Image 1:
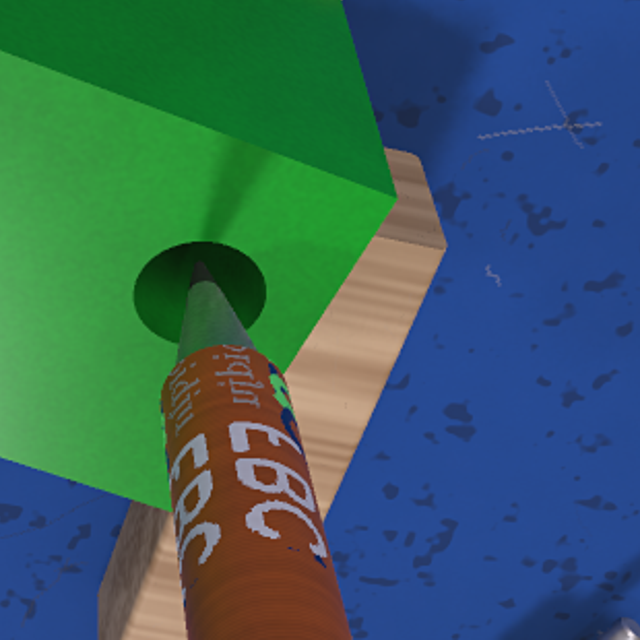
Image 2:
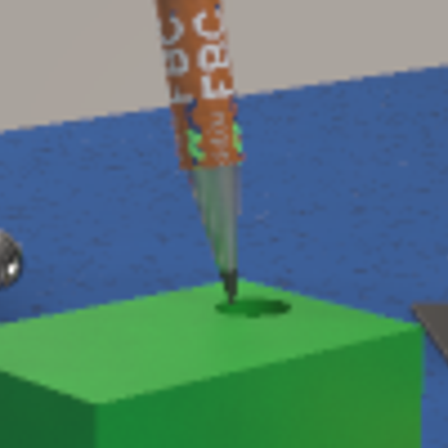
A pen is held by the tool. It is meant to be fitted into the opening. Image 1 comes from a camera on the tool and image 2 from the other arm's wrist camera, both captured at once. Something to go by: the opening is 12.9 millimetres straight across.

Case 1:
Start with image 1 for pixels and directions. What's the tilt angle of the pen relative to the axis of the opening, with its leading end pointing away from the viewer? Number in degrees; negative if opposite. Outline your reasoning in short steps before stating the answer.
Leading end at (199, 266)
30 mm back along its center line: (233, 449)
If it were straight, that would be at (222, 501)
The difference has a component of 46.6 px toward the viewer
At about 9.31 px/mm, that's 46.6 / 9.31 = 5.0 mm
Its tail end leans asin(5.0 / 30) = 10° that way, so its leading end points away from the viewer
Answer: 10

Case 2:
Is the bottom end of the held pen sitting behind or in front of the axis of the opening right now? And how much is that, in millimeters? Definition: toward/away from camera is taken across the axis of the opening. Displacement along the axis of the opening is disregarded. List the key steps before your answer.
Image 1: leading end at (199, 266), opening at (199, 294)
Image 2: leading end at (232, 304), opening at (253, 307)
Let g be the gap along the axis, d the offset away from image 1's camera, and s the offset to the right in image 1
s ≈ 0.2 mm
In image 1 it looks -2.7 mm out along the axis: 0.63 g + 0.78 d = -2.7
In image 2 it looks 0.6 mm out along the axis: 0.97 g - 0.08 d + 0.23 s = 0.6
Solving: g = 0.3 mm, d = -3.7 mm
Answer: 3.7 mm in front

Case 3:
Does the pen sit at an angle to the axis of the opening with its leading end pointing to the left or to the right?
Left
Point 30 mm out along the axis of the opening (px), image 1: (222, 531)
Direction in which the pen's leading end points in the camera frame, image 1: [-0.01, -0.34, 0.94]
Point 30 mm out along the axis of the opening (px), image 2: (253, 127)
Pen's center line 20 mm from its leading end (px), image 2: (215, 184)
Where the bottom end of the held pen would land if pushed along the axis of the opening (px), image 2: (232, 305)
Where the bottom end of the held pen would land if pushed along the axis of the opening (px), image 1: (199, 264)
